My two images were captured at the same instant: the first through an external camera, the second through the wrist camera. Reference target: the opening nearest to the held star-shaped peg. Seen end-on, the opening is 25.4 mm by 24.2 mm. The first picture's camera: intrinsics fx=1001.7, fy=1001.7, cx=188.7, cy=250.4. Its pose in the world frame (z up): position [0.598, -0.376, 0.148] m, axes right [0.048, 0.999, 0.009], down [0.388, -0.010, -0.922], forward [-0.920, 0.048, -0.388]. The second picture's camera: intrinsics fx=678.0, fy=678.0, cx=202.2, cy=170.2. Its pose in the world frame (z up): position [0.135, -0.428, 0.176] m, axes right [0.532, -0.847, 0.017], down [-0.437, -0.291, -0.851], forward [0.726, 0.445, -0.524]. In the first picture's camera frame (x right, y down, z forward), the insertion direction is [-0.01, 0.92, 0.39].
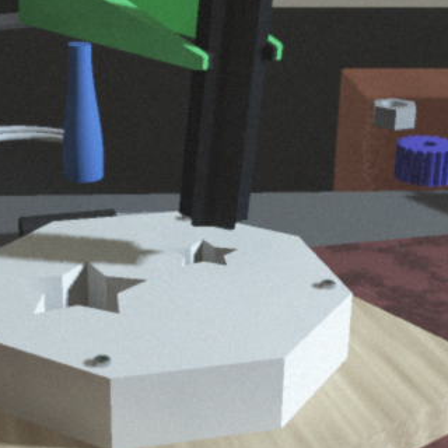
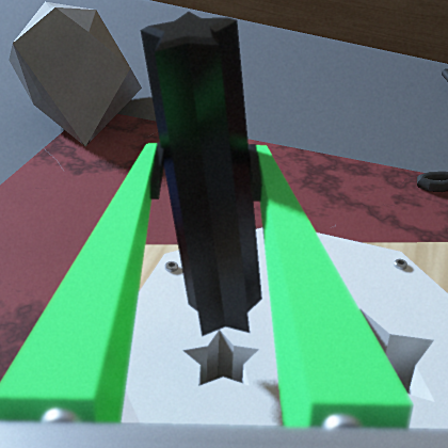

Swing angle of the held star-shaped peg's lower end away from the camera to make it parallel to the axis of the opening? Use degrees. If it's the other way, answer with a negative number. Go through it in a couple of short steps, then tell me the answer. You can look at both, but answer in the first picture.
If it were straight, the held star-shaped peg would be seen about 69° from end-on
It's seen about 75° from end-on
Its rear end leans 75 - 69 = 6° away from the camera, so its lower end points toward the camera
Final answer: 6
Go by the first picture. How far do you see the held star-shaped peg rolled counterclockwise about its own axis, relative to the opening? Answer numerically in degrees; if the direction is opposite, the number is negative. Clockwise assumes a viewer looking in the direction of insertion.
-3
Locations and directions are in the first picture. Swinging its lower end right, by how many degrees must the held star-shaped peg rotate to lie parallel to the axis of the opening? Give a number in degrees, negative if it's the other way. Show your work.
Lower end at (212, 222)
50 mm back along its center line: (227, 76)
If it were straight, that would be at (215, 78)
The difference has a component of 12.7 px right
At about 3.06 px/mm, that's 12.7 / 3.06 = 4.2 mm
Its rear end leans asin(4.2 / 50) = 5° that way, so its lower end points left
Final answer: 5
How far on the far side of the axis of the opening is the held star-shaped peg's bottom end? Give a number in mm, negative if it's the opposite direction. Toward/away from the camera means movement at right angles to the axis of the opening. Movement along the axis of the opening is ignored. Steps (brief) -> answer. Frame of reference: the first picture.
The first picture: lower end at (212, 222), opening at (203, 253)
The second picture: lower end at (225, 313), opening at (221, 359)
Let g be the gap along the axis, d the offset away from the first picture's camera, and s the offset to the right in the first picture
s ≈ 2.9 mm
In the first picture it looks 10.7 mm out along the axis: 0.92 g + 0.39 d = 10.7
In the second picture it looks 14.2 mm out along the axis: 0.68 g - 0.61 d + 0.4 s = 14.2
Solving: g = 14.1 mm, d = -5.7 mm
Final answer: -5.7
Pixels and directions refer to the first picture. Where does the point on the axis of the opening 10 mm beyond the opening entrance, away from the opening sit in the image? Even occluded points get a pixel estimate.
(204, 227)
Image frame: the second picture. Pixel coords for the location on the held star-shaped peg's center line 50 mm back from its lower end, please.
(208, 186)
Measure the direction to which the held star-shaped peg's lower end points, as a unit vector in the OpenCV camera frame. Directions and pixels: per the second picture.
[0.11, 0.83, 0.55]
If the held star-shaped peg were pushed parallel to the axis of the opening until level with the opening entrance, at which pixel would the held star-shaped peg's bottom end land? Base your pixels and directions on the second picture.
(224, 344)
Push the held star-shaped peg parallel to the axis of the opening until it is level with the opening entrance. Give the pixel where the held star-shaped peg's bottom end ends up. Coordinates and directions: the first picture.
(211, 259)
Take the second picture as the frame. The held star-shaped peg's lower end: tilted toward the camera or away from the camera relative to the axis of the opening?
Away
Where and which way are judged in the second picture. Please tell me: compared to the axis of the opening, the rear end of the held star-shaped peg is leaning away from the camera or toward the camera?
Toward
